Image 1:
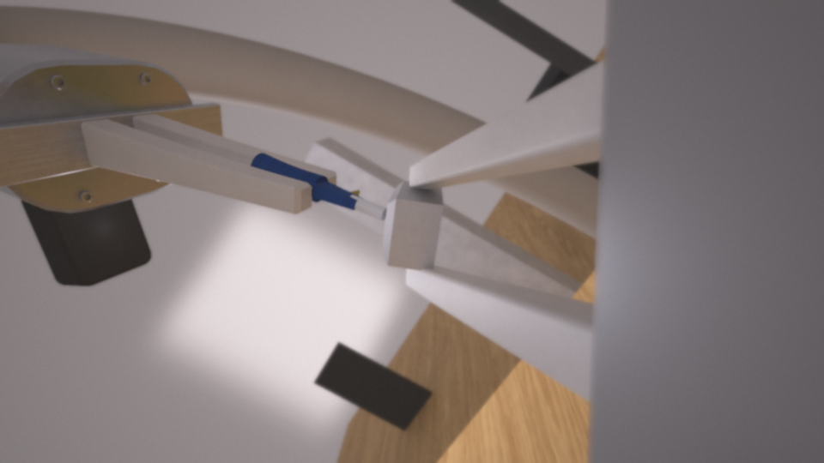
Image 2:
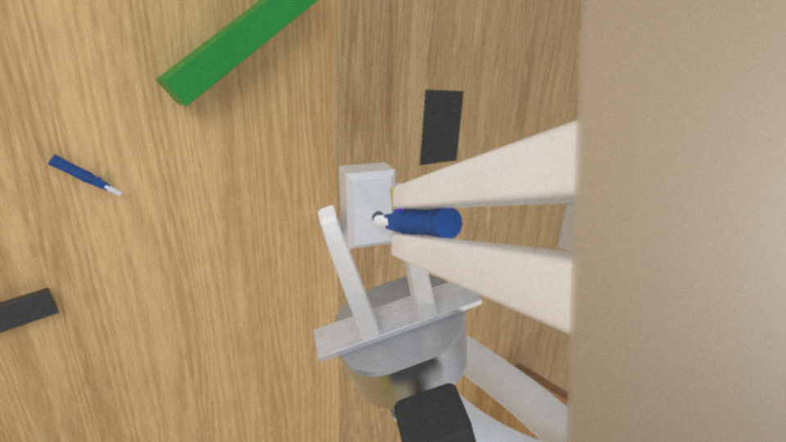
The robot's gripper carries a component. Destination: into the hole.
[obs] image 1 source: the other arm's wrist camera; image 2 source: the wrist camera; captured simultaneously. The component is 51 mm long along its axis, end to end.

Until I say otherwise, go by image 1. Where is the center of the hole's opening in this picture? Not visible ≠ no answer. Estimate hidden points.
(389, 213)
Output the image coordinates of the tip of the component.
(384, 214)
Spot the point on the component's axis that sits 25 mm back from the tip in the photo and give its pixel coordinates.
(319, 189)
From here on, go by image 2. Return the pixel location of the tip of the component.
(378, 220)
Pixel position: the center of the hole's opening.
(377, 217)
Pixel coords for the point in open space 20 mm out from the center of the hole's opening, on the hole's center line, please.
(393, 235)
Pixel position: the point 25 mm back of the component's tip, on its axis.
(407, 221)
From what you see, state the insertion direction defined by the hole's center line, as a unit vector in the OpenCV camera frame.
[-0.30, -0.35, 0.89]
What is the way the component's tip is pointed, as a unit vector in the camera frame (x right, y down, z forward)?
[-0.41, -0.02, 0.91]
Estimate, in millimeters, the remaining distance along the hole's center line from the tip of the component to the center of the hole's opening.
1.3 mm
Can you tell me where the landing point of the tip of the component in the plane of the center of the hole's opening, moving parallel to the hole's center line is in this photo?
(377, 219)
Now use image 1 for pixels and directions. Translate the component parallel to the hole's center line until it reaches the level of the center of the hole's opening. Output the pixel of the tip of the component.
(388, 215)
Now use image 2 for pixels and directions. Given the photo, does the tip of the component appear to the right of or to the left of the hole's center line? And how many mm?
0.2 mm left
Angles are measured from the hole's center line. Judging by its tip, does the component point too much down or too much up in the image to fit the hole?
down
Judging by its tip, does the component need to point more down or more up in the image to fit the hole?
up
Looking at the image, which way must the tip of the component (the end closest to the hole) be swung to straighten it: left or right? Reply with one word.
right
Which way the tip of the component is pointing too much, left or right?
It points too much to the left.
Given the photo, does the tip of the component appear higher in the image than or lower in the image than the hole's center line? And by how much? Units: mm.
1.1 mm lower
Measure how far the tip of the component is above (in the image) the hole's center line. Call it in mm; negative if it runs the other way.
-1.1
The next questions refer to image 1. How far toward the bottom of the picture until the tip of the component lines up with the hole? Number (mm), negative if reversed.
-0.5
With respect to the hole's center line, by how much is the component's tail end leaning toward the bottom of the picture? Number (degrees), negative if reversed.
-12.5
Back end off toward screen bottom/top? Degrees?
Toward screen top, 12.5°
